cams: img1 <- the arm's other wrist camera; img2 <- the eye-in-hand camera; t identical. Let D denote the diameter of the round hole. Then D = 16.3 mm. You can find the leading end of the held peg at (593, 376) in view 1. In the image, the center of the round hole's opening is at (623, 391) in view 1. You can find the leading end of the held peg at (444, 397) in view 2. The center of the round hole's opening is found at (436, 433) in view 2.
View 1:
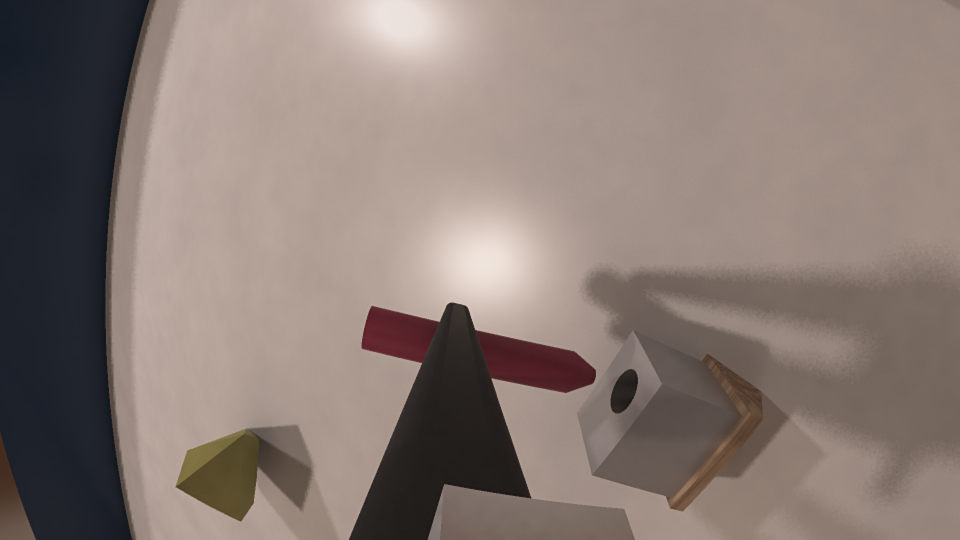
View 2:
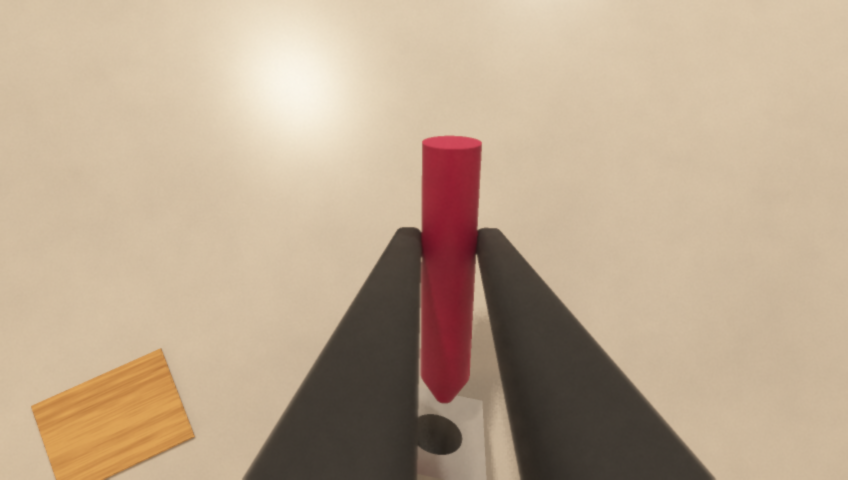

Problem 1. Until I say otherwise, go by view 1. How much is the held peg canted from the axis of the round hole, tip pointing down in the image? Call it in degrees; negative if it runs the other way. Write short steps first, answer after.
Tip at (593, 376)
50 mm back along its center line: (447, 346)
If it were straight, that would be at (457, 320)
The difference has a component of 27.7 px down in the image
At about 3.14 px/mm, that's 27.7 / 3.14 = 8.8 mm
Its back end leans asin(8.8 / 50) = 10° that way, so its tip points up in the image
Final answer: -10

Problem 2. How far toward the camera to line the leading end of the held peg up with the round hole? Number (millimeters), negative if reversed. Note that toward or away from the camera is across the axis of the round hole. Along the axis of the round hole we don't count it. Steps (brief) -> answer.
View 1: tip at (593, 376), round hole at (623, 391)
View 2: tip at (444, 397), round hole at (436, 433)
Let g be the gap along the axis, d the offset away from view 1's camera, and s the offset downward in view 1
s ≈ -0.8 mm
In view 1 it looks 11.6 mm out along the axis: 0.87 g + 0.49 d = 11.6
In view 2 it looks -0.5 mm across the axis (right is positive): -0.57 d - 0.82 s = -0.5
Solving: g = 12.2 mm, d = 2.0 mm
Final answer: 2.0

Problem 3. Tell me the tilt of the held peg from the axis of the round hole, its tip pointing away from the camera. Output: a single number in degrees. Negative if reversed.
-4

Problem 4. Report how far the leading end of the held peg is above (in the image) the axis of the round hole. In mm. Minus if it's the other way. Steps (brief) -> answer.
Tip at (593, 376), round hole at (623, 391)
Gap along the axis ≈ 12.2 mm
Pushed straight in, it lands at (622, 388)
Its miss has a component of 2.3 px up in the image
Scale that way ≈ 2.9 px/mm
Offset = 2.3 / 2.9 = 0.8 mm
Final answer: 0.8

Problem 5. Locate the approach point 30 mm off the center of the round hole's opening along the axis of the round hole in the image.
(548, 361)

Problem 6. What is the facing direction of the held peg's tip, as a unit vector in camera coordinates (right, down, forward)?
[0.97, 0.23, 0.08]

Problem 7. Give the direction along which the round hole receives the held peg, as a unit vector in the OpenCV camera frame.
[0.91, 0.40, 0.14]

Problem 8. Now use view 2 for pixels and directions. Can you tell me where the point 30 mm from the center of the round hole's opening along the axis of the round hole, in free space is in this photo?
(458, 353)

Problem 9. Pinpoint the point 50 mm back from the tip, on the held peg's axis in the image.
(448, 244)

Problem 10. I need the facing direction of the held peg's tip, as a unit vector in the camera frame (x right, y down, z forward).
[-0.01, 0.92, 0.40]

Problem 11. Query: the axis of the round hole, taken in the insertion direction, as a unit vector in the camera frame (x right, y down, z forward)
[-0.20, 0.90, 0.40]

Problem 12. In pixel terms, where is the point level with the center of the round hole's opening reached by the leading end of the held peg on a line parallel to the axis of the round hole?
(435, 428)
